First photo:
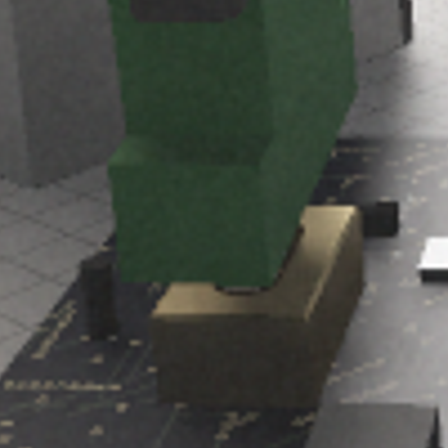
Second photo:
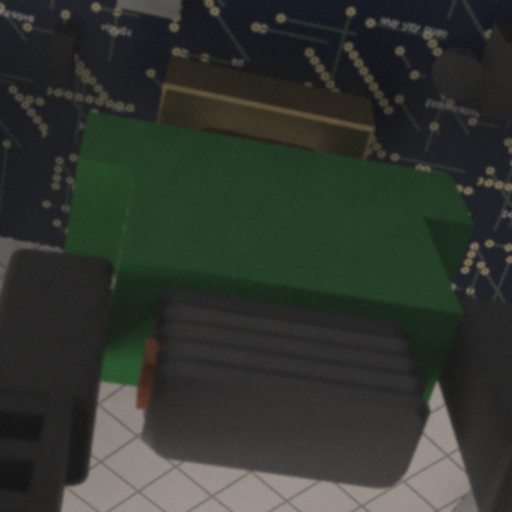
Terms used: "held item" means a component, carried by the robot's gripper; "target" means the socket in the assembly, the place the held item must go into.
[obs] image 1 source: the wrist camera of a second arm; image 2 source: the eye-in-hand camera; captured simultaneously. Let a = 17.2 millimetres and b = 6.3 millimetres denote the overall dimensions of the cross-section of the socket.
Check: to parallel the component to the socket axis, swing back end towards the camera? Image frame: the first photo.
No
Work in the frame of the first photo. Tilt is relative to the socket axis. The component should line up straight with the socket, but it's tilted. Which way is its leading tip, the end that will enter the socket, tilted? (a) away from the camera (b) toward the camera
a
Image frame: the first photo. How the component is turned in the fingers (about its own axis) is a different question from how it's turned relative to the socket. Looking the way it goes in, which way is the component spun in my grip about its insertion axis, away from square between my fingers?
Clockwise
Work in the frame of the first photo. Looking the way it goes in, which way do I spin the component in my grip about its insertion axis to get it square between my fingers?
Counterclockwise
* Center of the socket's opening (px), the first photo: (260, 256)
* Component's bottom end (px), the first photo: (259, 248)
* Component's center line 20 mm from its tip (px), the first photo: (239, 51)
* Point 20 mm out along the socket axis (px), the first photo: (239, 54)
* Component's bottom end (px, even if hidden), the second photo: (257, 163)
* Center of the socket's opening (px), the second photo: (256, 160)
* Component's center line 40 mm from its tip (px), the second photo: (280, 383)
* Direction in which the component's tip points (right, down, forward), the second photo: [-0.01, -0.48, 0.87]
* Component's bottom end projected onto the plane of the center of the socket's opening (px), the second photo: (257, 160)
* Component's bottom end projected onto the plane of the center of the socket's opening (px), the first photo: (260, 256)
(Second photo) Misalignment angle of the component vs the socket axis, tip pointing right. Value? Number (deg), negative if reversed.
-4
